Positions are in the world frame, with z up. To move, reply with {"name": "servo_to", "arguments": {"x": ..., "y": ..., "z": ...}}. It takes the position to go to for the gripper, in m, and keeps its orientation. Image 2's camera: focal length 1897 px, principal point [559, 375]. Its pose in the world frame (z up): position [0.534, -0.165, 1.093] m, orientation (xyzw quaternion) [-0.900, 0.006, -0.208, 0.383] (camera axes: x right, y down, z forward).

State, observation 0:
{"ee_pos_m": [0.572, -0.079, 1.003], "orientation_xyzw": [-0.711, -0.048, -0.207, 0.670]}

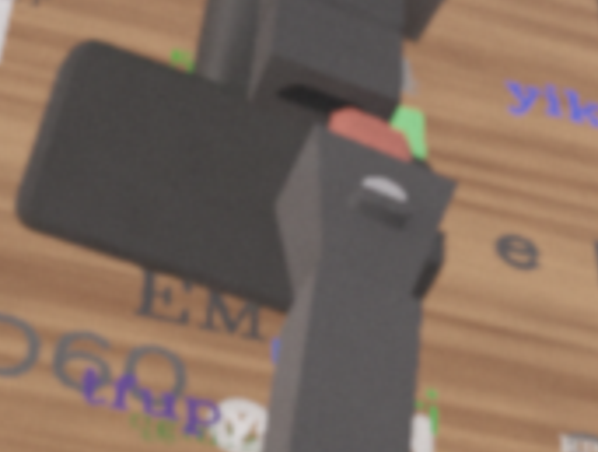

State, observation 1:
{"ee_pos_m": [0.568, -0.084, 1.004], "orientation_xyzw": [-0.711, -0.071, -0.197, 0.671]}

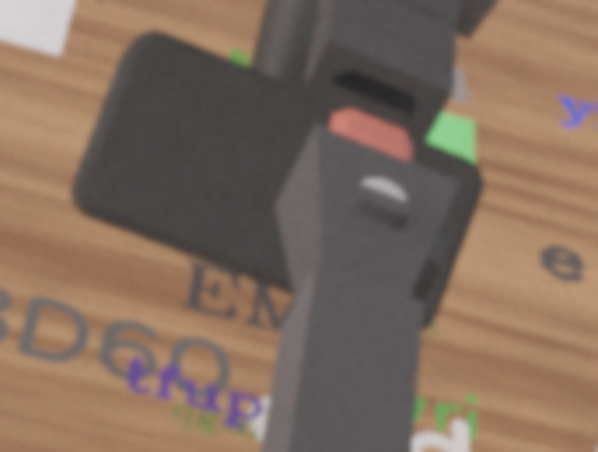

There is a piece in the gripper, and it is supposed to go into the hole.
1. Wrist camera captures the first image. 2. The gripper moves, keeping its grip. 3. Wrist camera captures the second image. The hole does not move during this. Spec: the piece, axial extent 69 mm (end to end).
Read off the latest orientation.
[-0.711, -0.071, -0.197, 0.671]

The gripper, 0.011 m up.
{"name": "servo_to", "arguments": {"x": 0.568, "y": -0.084, "z": 1.015}}

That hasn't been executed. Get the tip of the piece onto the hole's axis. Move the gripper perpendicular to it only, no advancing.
{"name": "servo_to", "arguments": {"x": 0.568, "y": -0.084, "z": 1.004}}
